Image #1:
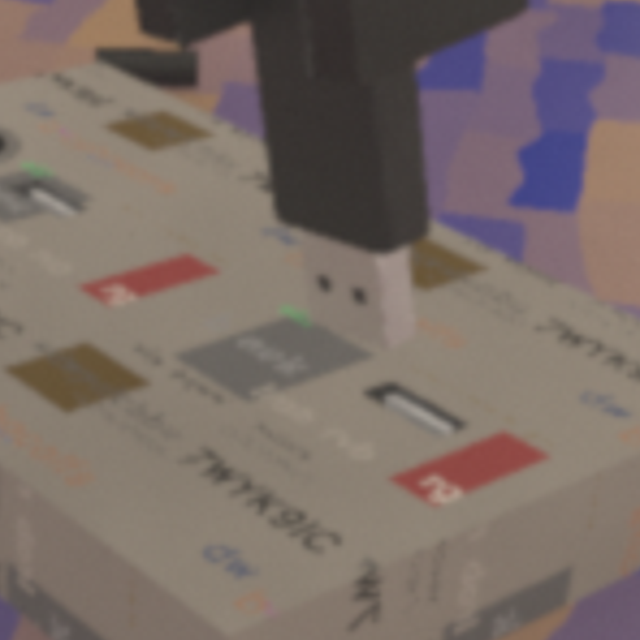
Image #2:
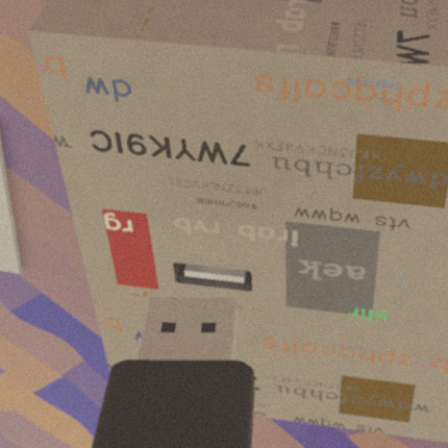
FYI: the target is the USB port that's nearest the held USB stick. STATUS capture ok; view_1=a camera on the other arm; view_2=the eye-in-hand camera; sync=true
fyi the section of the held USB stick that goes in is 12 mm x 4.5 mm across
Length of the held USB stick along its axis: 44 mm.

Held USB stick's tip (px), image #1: (362, 329)
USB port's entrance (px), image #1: (414, 408)
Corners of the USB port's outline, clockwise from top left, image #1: (359, 392), (391, 380), (470, 425), (438, 438)
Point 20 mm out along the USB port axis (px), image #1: (434, 247)
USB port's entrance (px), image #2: (212, 277)
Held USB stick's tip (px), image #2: (194, 307)
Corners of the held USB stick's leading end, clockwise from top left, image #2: (150, 295), (236, 296), (238, 319), (152, 319)
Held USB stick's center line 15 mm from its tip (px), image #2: (180, 398)
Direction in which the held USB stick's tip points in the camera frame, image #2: [0.01, -0.50, 0.86]
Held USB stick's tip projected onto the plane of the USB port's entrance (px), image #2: (213, 239)
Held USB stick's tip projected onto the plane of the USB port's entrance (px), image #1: (351, 428)

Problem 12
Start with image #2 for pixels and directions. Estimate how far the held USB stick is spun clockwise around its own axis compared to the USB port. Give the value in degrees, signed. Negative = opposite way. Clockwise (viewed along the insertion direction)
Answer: -1

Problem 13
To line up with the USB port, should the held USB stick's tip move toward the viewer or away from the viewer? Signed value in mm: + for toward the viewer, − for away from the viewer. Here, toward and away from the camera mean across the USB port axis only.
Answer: -9

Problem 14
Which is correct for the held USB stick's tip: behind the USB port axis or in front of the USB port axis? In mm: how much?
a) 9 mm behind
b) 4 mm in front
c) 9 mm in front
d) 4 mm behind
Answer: c

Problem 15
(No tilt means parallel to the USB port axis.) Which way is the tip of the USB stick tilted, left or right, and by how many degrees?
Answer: Left, 5 degrees

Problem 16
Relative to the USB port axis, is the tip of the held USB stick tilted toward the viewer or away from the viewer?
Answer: Away
